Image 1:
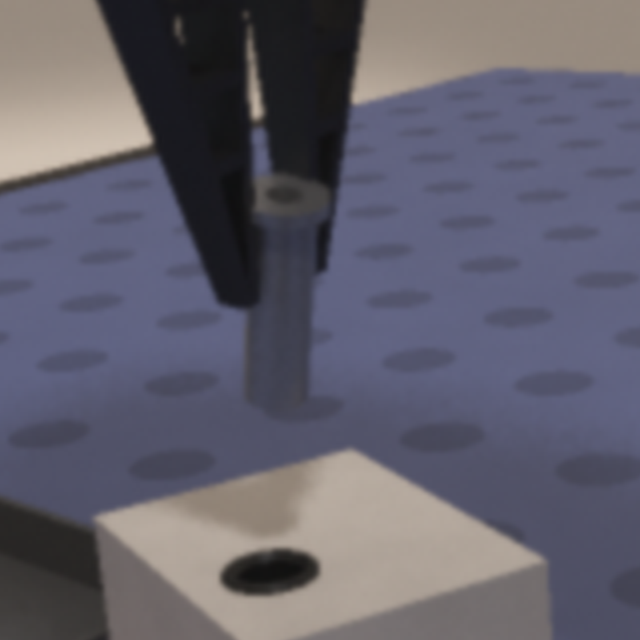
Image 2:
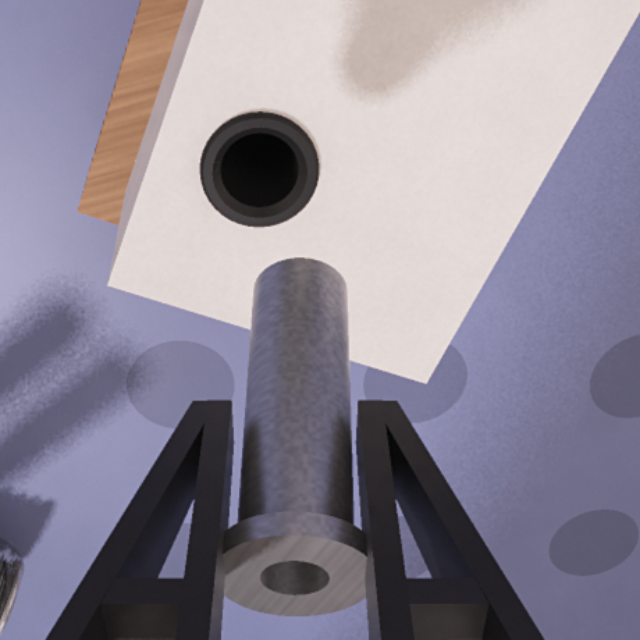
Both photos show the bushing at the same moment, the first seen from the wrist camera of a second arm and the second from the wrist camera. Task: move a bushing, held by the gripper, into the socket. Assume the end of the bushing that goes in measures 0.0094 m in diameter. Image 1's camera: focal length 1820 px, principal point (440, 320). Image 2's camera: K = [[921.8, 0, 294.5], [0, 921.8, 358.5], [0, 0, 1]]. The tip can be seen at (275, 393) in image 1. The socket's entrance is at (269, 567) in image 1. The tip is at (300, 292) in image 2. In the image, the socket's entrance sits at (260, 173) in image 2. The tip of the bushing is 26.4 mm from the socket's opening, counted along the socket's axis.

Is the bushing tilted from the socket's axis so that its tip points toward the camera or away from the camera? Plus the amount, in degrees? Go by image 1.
15° away
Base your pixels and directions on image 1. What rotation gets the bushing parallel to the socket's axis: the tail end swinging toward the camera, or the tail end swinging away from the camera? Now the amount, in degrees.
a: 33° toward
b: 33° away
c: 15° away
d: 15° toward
c
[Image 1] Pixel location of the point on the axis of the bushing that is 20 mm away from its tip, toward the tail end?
(280, 271)
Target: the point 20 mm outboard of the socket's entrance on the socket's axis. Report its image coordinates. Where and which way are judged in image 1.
(256, 439)
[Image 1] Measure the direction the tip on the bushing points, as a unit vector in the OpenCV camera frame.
[-0.08, 0.87, 0.49]
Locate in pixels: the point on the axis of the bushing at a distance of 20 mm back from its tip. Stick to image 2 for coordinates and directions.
(297, 455)
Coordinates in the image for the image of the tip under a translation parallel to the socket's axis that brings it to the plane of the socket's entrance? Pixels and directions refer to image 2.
(282, 190)
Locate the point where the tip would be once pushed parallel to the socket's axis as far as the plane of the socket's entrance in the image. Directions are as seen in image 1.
(293, 563)
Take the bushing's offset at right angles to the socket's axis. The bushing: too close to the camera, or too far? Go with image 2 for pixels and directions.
Too far
